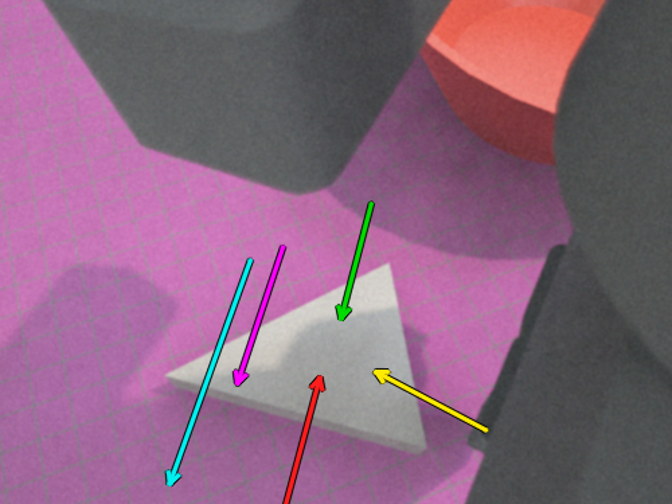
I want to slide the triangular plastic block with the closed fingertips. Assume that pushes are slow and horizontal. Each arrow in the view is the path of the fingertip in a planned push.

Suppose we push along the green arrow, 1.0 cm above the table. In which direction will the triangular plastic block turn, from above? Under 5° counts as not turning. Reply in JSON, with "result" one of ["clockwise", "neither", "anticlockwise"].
{"result": "clockwise"}
